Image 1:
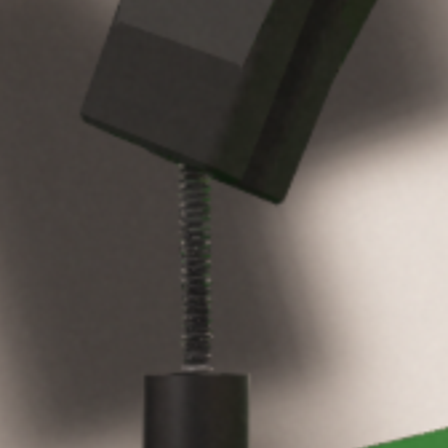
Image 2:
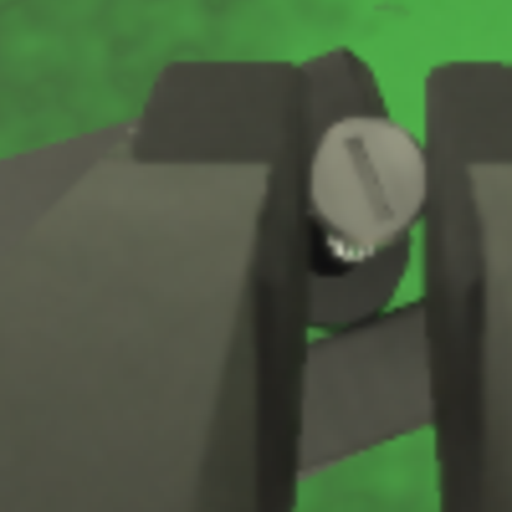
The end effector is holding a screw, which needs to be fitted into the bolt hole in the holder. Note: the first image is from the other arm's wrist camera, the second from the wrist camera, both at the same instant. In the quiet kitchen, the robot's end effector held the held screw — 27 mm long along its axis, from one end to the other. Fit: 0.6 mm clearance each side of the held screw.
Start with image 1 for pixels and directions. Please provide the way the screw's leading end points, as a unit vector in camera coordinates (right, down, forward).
[0.02, 1.00, 0.04]

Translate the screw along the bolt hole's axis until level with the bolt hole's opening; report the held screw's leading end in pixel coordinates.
(197, 373)

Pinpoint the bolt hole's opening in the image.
(195, 373)

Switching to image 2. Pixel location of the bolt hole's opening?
(330, 241)

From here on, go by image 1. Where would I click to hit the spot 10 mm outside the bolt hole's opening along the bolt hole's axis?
(195, 256)

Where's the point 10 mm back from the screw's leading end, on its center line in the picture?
(195, 255)

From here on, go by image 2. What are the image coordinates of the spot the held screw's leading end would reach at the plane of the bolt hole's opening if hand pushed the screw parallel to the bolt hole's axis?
(353, 235)

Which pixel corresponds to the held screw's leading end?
(353, 234)

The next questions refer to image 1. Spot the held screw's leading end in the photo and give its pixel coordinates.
(197, 370)

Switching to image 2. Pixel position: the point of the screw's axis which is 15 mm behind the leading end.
(361, 207)

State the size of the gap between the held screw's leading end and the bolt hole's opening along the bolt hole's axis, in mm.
0

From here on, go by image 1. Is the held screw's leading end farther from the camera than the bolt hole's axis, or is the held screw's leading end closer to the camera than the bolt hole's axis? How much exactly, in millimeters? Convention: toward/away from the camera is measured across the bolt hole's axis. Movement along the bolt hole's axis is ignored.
1 mm farther

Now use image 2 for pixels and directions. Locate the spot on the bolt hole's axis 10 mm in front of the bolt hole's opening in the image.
(327, 229)

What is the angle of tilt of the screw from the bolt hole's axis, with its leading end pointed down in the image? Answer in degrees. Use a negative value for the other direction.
1

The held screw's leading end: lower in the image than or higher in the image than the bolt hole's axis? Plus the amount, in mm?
0 mm
